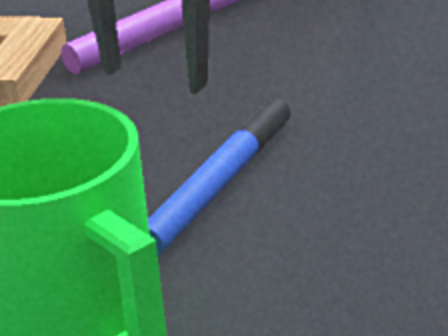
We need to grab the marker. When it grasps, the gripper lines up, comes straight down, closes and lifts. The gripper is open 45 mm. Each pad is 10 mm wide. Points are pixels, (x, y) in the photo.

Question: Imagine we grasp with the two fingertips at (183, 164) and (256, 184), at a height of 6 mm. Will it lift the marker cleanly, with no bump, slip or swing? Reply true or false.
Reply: true
